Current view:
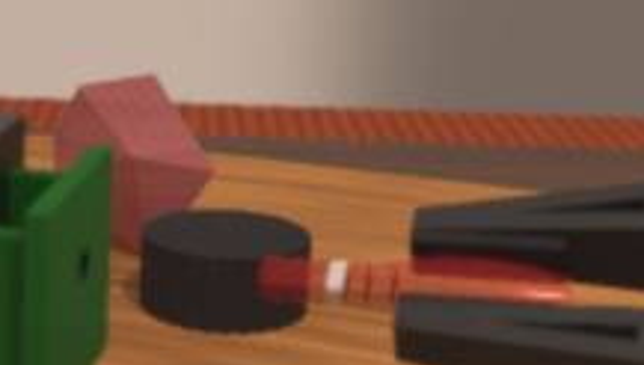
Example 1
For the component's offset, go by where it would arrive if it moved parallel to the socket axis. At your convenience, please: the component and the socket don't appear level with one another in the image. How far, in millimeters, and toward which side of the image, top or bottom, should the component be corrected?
Toward the bottom, 0.8 mm
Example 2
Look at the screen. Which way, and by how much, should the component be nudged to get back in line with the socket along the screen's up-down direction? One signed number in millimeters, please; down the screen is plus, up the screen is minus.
+0.8 mm
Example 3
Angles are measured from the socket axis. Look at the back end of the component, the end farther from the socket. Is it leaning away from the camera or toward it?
Toward it
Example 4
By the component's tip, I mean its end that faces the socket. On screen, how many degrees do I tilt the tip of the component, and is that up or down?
2°, up
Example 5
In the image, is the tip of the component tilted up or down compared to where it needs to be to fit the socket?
down
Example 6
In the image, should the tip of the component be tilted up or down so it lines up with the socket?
up
